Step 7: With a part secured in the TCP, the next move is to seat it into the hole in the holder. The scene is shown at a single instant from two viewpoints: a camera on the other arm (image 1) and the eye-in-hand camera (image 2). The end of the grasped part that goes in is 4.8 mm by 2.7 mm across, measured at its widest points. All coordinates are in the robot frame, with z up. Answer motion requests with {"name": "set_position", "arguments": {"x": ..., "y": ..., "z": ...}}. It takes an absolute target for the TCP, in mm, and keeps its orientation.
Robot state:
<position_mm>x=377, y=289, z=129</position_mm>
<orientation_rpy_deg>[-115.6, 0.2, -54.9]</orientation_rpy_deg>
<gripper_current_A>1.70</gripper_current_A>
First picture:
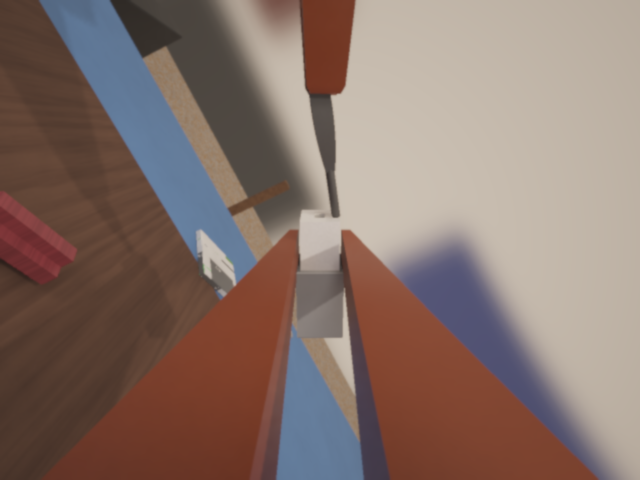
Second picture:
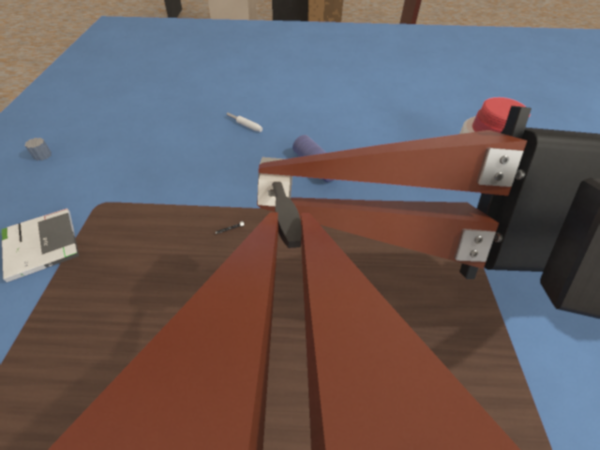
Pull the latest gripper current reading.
1.70 A
